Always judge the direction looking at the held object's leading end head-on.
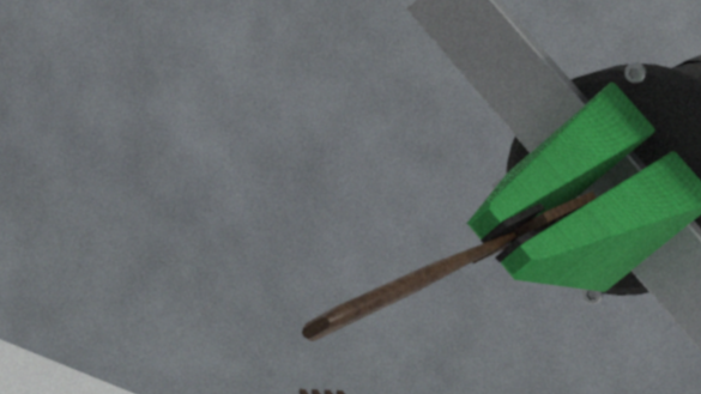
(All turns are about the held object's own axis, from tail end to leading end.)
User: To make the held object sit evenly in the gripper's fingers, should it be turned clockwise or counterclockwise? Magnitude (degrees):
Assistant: Counterclockwise, 10°
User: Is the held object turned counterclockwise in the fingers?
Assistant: No
